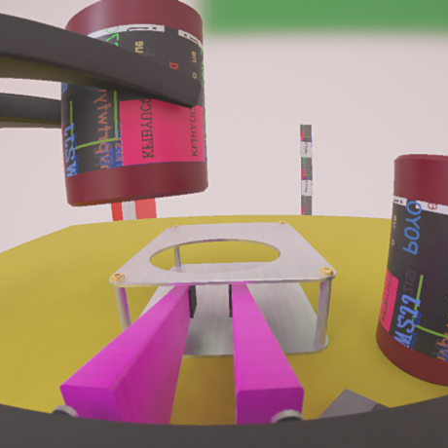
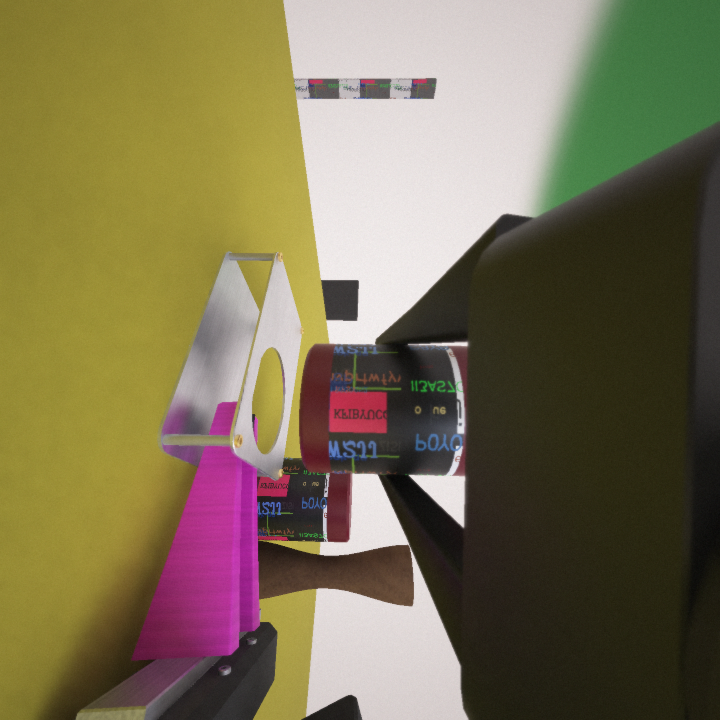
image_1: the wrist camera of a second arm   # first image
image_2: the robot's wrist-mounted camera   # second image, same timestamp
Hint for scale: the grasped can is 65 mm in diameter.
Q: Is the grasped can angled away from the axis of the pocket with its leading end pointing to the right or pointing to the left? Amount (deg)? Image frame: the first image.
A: 0 degrees
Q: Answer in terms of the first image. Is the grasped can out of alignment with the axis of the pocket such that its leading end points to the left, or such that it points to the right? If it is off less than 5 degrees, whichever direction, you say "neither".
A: neither
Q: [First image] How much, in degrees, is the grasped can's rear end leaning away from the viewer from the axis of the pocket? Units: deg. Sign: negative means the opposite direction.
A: 0
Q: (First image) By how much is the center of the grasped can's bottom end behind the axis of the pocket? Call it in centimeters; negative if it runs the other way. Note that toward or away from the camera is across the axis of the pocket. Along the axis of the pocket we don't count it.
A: -0.95
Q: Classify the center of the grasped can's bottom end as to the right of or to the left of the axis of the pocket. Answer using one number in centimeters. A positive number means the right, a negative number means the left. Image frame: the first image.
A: -3.52
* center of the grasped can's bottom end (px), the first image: (138, 196)
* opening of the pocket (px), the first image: (214, 252)
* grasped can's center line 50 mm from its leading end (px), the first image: (132, 91)
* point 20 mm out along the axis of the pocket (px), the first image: (212, 214)
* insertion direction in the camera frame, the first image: [0.04, 0.93, 0.36]
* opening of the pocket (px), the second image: (271, 399)
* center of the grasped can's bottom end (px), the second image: (311, 405)
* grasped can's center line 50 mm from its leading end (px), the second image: (407, 407)
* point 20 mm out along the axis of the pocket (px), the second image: (302, 400)
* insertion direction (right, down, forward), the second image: [-1.00, -0.02, 0.02]
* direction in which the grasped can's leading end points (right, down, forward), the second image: [-1.00, -0.02, 0.02]
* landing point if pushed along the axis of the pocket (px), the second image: (250, 404)
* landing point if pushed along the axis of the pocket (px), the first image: (145, 263)
